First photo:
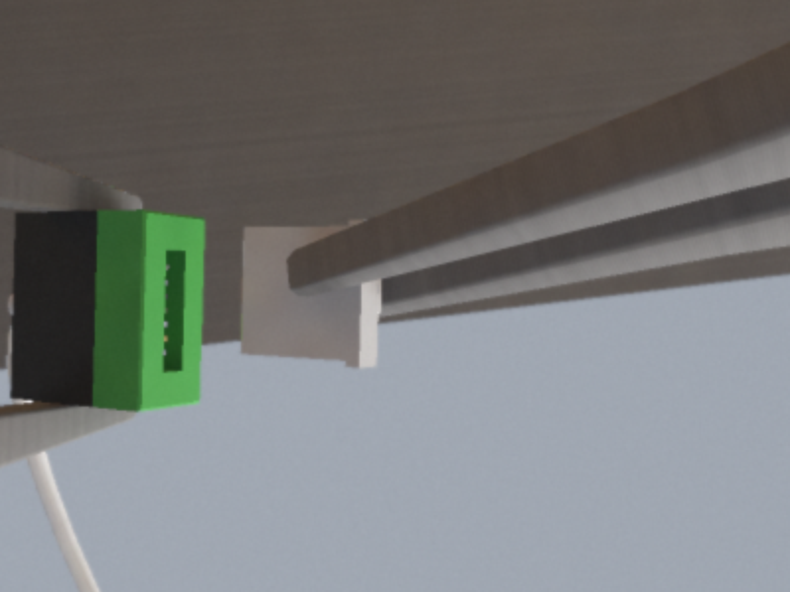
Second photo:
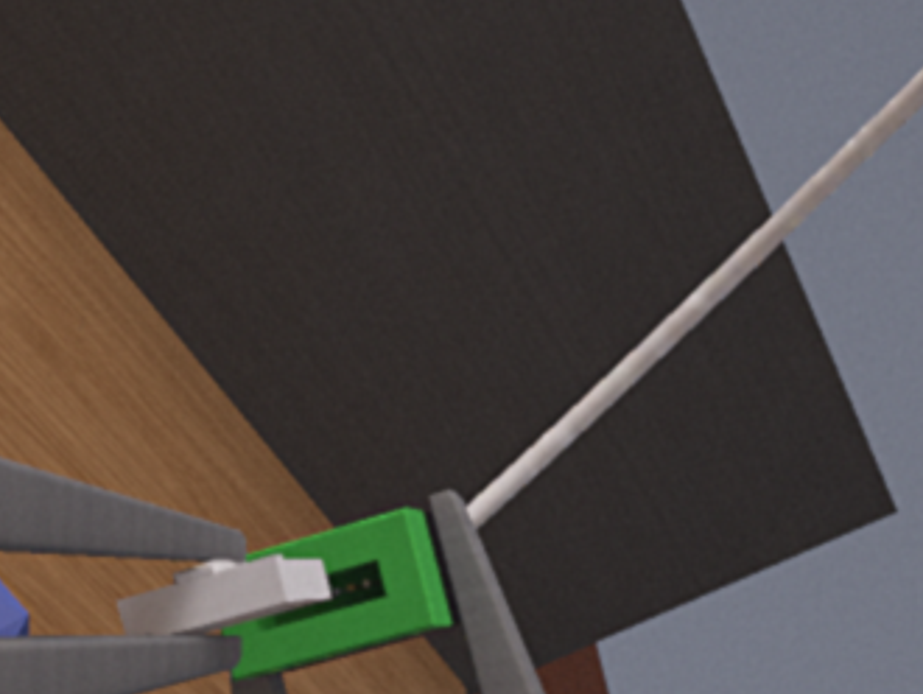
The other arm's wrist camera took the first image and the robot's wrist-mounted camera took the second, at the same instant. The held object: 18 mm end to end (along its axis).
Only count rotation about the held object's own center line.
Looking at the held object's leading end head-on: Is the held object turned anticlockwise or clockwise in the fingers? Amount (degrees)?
clockwise, 18°
